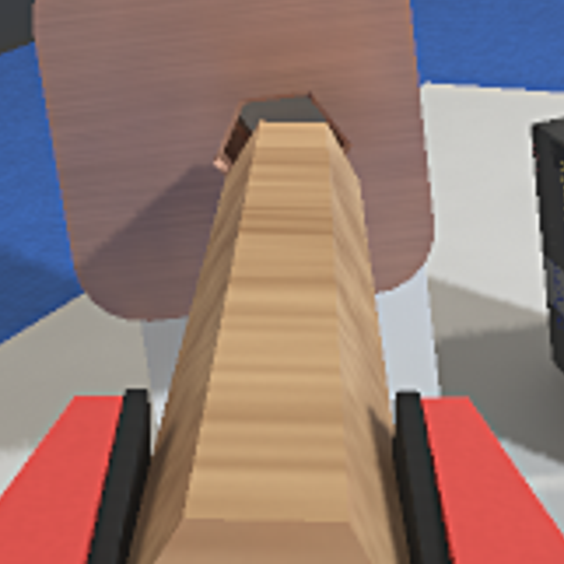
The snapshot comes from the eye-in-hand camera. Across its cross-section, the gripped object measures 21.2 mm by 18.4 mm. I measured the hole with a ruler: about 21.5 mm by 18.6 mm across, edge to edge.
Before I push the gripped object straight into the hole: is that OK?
Not yet. Tilt the gripped object's back end 4 degrees away from the camera, pivoting on its leading end. Turn it 8 degrees counterclockwise, as seen from its back end. Move the gripped object 1.7 mm left. Then push it straight in.
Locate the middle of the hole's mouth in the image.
(282, 153)
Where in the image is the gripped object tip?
(292, 178)
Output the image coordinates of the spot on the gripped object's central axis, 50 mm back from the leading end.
(284, 306)
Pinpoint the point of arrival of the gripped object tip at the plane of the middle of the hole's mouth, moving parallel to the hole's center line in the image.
(292, 152)
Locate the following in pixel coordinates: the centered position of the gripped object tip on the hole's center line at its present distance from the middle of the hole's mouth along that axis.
(281, 179)
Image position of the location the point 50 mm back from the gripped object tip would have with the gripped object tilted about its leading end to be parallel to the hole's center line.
(289, 337)
